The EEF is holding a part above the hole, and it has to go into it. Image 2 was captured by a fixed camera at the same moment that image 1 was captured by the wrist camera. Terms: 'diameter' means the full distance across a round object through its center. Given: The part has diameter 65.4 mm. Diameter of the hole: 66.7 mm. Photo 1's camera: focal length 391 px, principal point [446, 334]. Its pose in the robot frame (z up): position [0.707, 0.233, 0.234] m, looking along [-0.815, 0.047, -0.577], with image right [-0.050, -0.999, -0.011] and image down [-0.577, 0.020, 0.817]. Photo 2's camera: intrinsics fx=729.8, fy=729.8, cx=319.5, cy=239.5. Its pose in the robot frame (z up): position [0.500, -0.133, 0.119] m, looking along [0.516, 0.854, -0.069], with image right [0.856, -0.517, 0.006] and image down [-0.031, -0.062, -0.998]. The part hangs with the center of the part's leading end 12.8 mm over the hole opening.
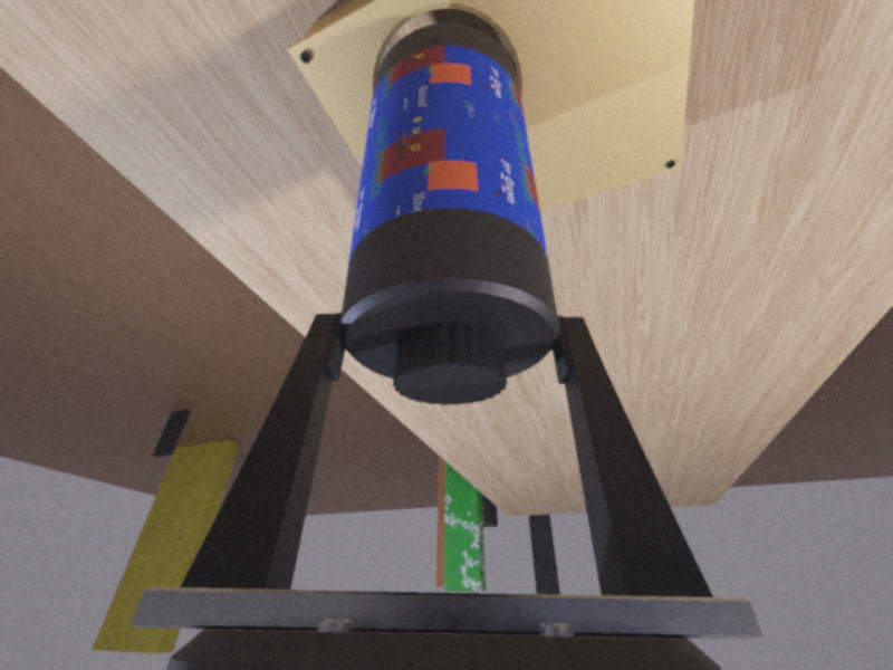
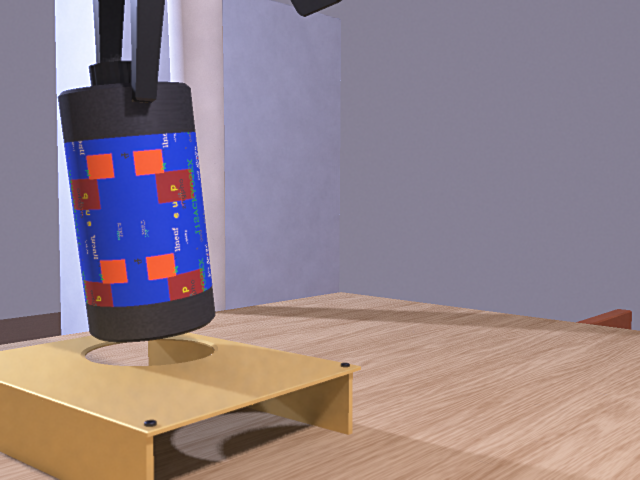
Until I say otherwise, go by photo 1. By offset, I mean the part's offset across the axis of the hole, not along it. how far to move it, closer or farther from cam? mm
farther, 1.9 mm
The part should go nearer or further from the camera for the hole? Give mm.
Further, 1.9 mm.
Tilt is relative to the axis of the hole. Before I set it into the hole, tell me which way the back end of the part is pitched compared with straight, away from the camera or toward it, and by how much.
Away from the camera by 7°
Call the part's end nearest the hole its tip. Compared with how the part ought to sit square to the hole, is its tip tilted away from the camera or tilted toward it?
Toward it
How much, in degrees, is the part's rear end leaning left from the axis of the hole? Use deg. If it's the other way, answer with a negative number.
-1
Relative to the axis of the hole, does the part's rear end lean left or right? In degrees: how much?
Right, 1°
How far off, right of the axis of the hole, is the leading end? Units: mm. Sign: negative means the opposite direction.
-0.3
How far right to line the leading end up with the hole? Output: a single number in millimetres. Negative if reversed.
0.3
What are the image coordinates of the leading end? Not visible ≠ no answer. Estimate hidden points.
[446, 105]
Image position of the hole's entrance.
[447, 96]
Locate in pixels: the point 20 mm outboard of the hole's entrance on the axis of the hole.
[446, 117]
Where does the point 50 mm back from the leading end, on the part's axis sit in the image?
[447, 181]
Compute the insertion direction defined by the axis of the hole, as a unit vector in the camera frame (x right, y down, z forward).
[0.01, -0.82, 0.58]
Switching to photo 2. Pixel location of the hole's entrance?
[150, 350]
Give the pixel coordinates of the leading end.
[154, 325]
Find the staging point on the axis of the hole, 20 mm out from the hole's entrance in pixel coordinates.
[150, 312]
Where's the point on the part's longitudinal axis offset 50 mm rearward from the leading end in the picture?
[142, 232]
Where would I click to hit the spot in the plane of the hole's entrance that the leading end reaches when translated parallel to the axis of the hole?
[154, 349]
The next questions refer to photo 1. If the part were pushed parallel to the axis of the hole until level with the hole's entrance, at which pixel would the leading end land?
[446, 92]
